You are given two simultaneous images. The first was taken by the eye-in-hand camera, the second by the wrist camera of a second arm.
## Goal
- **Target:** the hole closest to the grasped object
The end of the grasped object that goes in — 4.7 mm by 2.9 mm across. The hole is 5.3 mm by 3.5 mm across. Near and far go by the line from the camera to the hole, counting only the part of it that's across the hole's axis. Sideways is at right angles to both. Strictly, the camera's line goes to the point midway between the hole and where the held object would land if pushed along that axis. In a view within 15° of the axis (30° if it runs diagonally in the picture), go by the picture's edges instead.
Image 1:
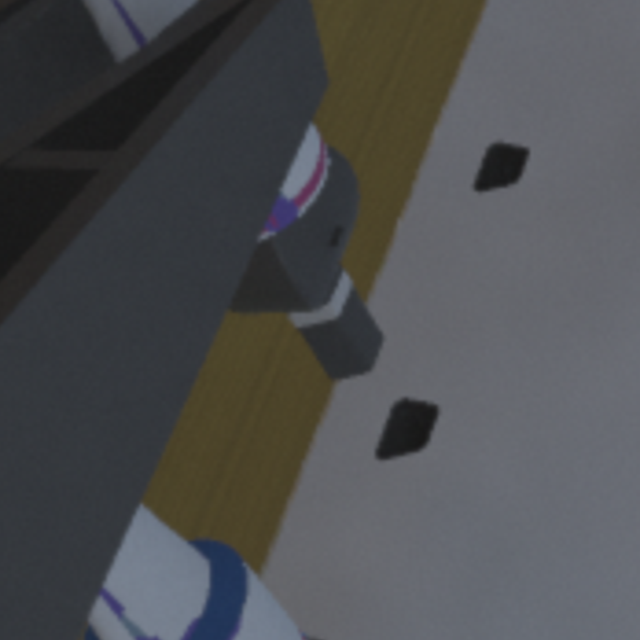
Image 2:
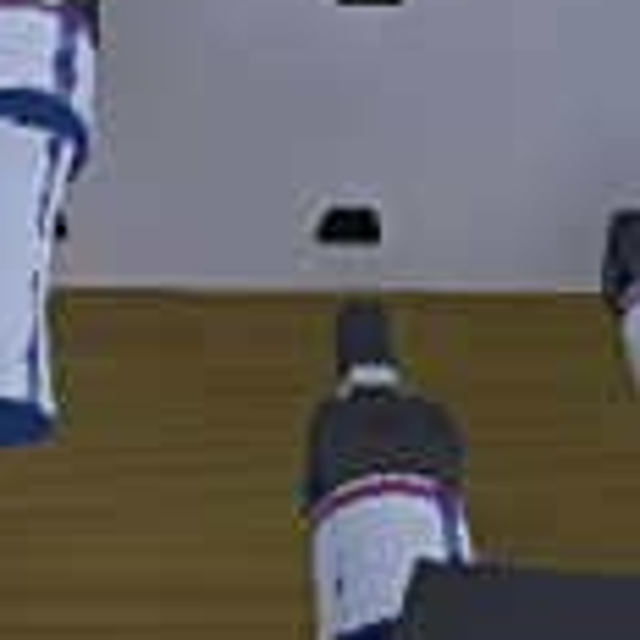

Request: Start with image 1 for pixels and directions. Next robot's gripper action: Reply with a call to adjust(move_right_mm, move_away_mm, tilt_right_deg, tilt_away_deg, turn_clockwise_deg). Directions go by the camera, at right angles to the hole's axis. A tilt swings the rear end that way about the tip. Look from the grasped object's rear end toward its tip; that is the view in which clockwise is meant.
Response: adjust(0.2, 0.1, 0, 0, 0)
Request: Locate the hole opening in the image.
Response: [408, 428]
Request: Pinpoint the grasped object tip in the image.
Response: [359, 355]
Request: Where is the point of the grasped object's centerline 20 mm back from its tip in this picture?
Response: [263, 200]
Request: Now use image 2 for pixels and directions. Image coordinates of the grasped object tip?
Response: [362, 315]
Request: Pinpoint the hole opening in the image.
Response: [349, 226]
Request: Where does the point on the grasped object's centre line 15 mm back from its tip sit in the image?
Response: [379, 452]
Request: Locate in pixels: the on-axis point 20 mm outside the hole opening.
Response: [369, 391]
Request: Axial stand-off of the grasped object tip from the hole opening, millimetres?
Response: 11 mm
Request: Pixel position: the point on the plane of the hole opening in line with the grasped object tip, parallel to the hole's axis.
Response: [351, 227]
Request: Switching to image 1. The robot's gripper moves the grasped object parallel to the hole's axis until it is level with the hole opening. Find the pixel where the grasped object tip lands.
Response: [406, 430]
